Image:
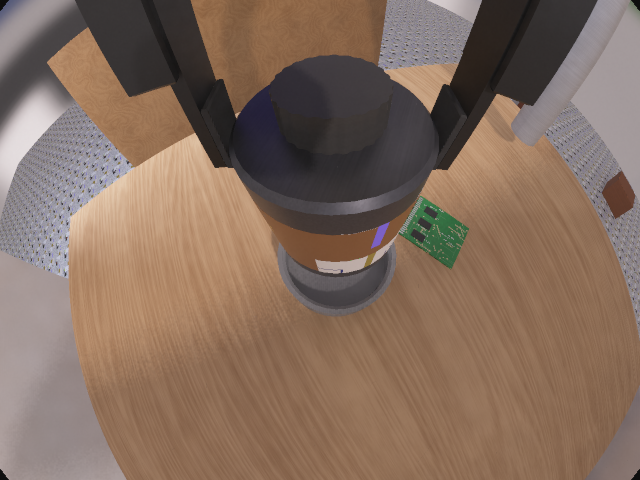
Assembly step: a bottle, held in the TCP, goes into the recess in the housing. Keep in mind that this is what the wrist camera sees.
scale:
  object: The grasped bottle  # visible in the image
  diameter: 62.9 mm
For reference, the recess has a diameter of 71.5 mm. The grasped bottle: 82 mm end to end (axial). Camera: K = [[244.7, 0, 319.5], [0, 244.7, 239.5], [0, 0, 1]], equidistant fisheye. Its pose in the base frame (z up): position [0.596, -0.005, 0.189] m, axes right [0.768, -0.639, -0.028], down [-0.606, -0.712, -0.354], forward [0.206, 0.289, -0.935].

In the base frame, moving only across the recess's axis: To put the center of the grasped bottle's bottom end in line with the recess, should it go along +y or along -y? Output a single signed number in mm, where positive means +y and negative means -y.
-5.5

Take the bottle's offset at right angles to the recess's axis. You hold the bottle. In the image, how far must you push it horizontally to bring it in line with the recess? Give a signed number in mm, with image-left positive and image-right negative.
-2.5 mm

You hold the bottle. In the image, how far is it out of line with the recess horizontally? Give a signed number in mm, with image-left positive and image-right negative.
+2.5 mm

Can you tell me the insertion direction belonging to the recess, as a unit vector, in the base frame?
[0.00, 0.00, -1.00]

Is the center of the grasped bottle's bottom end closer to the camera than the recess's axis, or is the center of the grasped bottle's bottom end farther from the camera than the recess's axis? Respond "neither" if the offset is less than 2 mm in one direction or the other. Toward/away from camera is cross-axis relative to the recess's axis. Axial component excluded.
Farther

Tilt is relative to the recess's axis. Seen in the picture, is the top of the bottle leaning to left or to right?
left

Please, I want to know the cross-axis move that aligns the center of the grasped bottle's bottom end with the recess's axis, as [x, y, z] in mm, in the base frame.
[-2.1, -5.5, 0.0]

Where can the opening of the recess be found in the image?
[337, 253]

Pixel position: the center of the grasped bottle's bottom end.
[336, 219]

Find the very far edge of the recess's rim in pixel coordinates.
[342, 206]

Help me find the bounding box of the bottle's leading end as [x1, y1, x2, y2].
[281, 173, 391, 273]

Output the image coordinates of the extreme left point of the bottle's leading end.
[282, 215]

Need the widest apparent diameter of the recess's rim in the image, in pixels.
104 px

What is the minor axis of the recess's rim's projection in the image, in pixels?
99 px

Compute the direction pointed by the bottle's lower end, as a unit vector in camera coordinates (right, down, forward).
[0.07, 0.35, 0.93]

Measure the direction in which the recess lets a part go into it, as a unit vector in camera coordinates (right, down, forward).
[0.03, 0.35, 0.93]

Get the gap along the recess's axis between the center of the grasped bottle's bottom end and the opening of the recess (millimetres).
41.4 mm

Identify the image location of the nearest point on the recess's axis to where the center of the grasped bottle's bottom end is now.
[340, 228]

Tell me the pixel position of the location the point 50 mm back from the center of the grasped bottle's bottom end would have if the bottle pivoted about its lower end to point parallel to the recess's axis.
[341, 157]

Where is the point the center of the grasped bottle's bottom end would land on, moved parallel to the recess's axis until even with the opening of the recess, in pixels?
[334, 245]

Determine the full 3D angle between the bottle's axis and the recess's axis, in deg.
2.7°
